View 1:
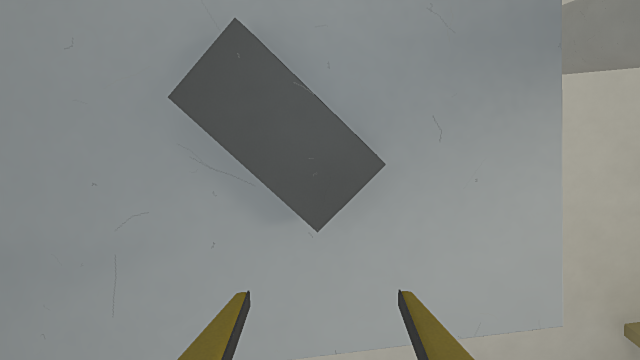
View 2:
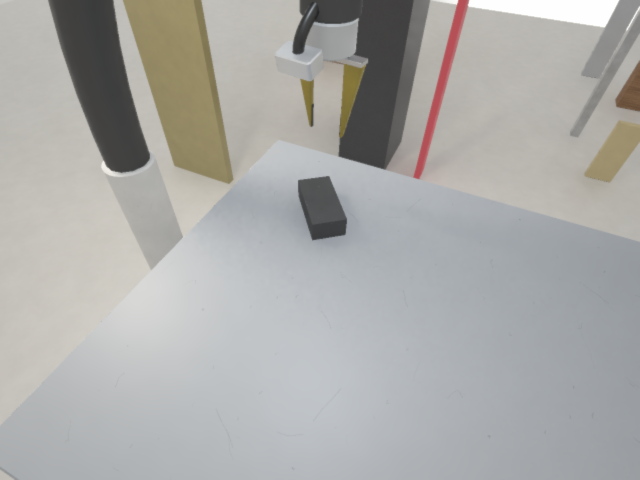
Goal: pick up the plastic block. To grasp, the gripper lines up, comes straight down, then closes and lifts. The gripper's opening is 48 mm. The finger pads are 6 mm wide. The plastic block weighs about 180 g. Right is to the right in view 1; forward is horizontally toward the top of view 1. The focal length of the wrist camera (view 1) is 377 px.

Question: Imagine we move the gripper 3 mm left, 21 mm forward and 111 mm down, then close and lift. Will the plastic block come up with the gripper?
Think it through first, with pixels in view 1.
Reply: Open fingertips: [277, 169] and [357, 168]
Their height above the table: 12 mm
Way in: a finger hits the plastic block at [272, 172].
Answer: No.
